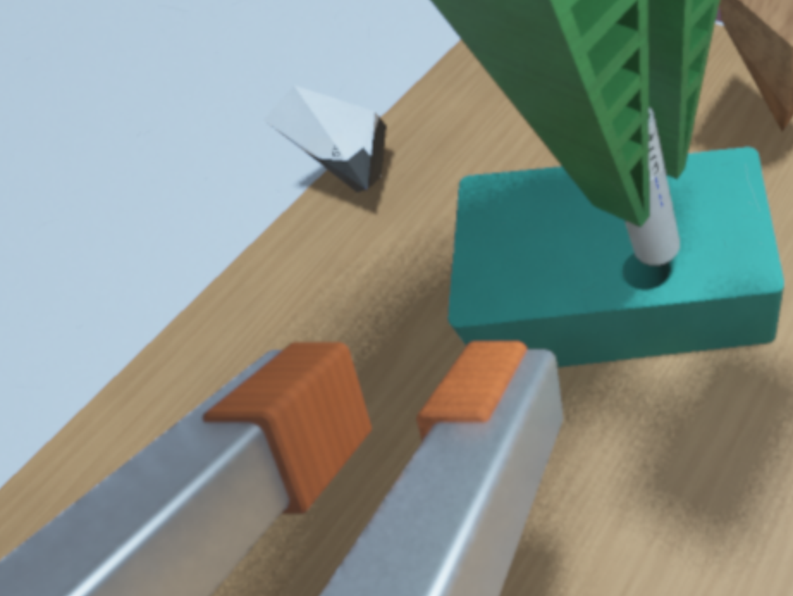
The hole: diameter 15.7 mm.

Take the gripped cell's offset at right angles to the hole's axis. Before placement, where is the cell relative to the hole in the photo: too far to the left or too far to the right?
It's too far to the right.
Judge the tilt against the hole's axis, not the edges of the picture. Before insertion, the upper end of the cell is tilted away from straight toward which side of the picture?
Left
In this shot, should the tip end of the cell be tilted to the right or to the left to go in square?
It should be tilted to the left.
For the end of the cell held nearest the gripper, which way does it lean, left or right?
left
